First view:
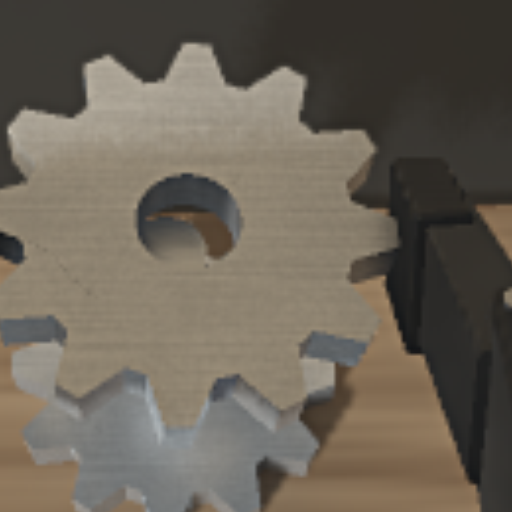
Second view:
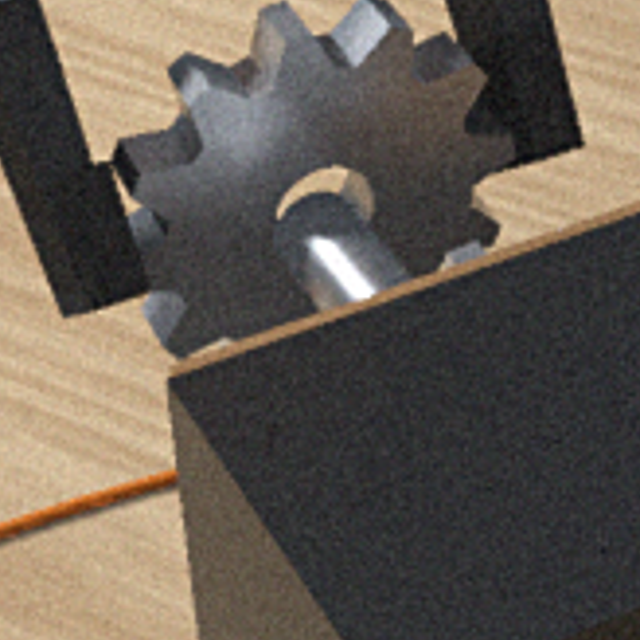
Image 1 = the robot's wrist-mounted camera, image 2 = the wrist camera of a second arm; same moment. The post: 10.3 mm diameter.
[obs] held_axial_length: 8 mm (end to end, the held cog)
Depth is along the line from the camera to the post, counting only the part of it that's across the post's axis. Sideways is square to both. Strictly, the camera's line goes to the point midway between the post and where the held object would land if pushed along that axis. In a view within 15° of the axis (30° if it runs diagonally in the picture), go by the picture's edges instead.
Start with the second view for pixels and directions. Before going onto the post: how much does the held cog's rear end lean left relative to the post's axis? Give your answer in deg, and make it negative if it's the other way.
-3
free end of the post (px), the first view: (165, 253)
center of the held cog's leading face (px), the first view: (185, 249)
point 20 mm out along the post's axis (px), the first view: (160, 177)
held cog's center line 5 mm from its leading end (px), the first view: (187, 232)
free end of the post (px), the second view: (312, 228)
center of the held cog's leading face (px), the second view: (325, 213)
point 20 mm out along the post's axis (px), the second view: (243, 145)
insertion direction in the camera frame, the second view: [0.47, 0.48, -0.74]
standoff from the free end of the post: 1.7 mm
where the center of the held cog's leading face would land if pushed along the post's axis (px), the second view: (331, 220)
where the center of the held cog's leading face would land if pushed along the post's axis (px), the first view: (185, 255)
